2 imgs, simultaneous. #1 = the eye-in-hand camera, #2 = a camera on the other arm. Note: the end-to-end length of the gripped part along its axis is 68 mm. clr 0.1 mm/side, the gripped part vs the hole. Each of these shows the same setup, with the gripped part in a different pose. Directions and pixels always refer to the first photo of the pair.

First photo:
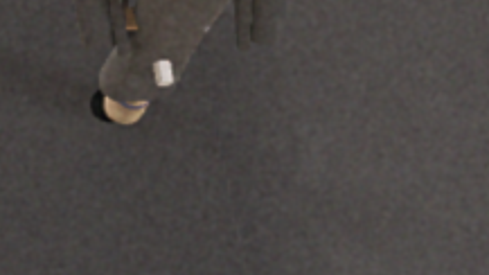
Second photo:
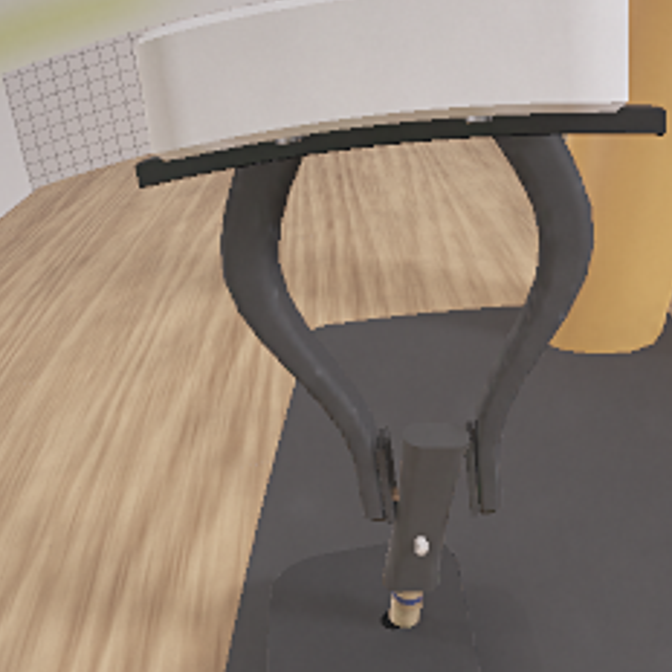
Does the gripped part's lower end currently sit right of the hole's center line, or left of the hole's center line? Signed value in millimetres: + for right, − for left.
2.8
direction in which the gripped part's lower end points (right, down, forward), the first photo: [-0.29, 0.16, 0.94]

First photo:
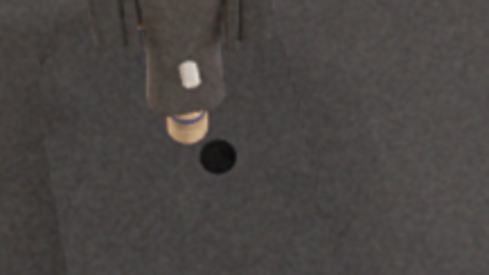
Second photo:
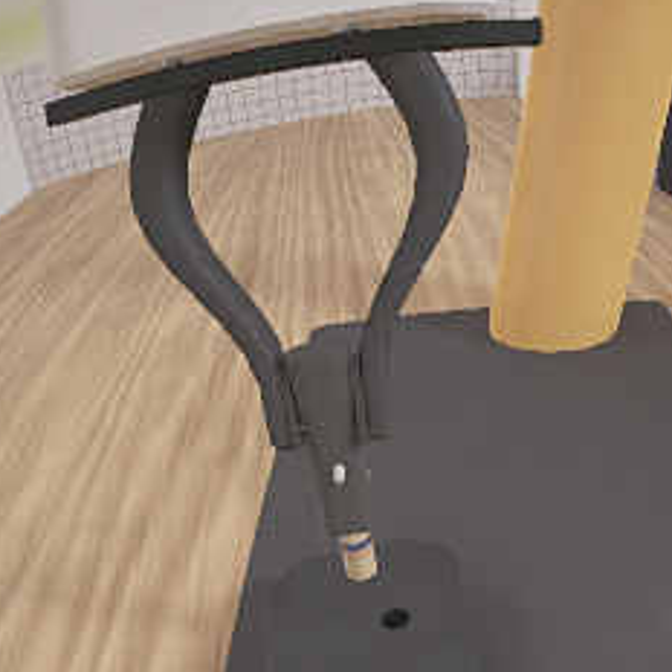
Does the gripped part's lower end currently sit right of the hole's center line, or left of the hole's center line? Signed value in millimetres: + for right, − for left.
-6.7
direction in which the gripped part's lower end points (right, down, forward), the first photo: [-0.05, 0.27, 0.96]

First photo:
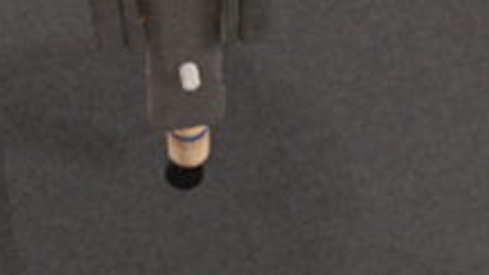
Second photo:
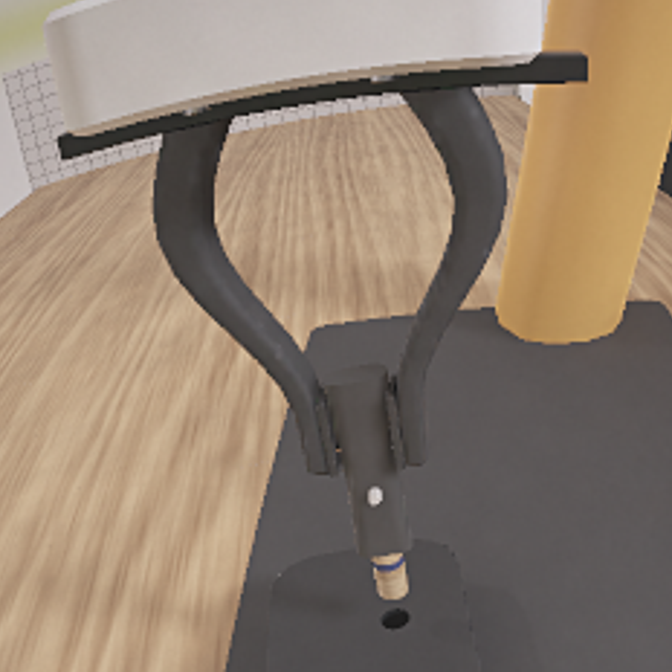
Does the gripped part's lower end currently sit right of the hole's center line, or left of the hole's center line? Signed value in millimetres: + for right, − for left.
1.2
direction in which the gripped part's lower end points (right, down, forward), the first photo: [-0.04, 0.39, 0.92]
